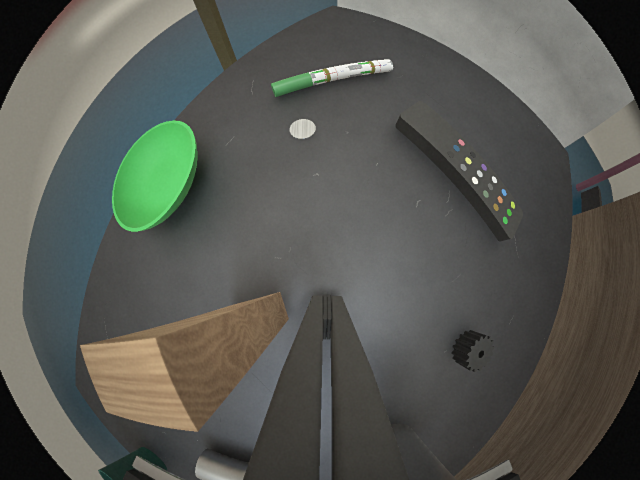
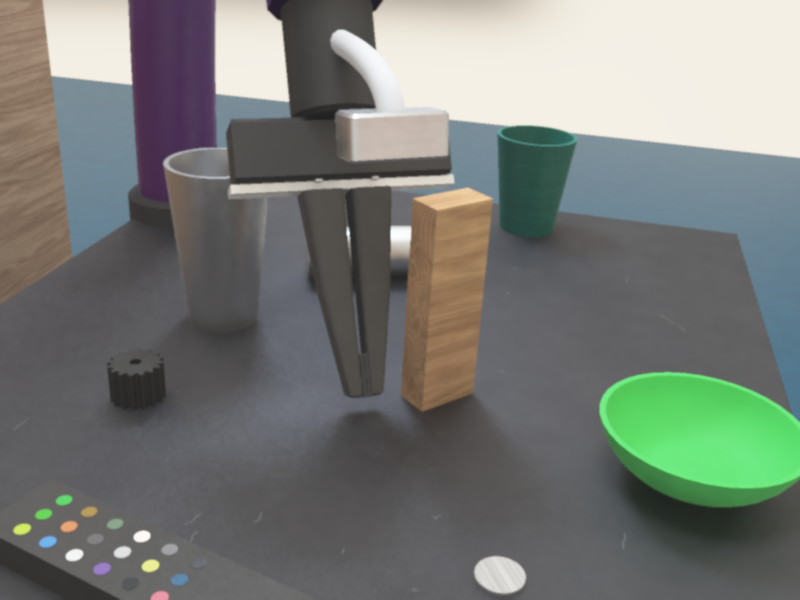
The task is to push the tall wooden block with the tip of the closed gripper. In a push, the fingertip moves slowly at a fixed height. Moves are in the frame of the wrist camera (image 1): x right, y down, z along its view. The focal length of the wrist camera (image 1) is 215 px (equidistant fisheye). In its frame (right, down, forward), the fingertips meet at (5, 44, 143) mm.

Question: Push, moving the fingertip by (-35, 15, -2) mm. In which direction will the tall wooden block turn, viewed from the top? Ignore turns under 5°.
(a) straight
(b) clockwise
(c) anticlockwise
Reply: b

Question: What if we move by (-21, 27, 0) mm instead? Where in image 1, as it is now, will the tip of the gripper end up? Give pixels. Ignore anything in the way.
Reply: (296, 338)

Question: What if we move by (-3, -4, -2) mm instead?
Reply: (322, 300)
